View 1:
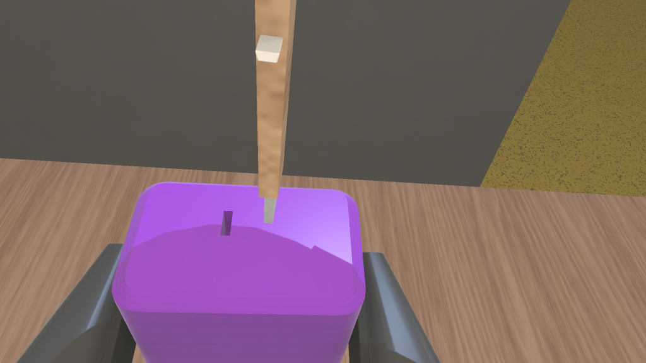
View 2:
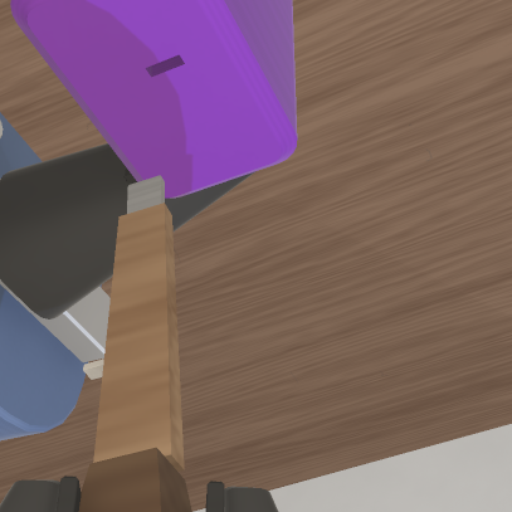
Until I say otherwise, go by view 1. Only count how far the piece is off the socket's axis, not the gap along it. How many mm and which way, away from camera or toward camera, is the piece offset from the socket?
5.6 mm toward the camera.

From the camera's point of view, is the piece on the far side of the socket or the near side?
The near side

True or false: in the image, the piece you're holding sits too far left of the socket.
False

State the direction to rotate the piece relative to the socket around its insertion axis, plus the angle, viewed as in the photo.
counterclockwise, 5°

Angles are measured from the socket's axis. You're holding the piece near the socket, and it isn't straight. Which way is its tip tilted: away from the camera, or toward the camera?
toward
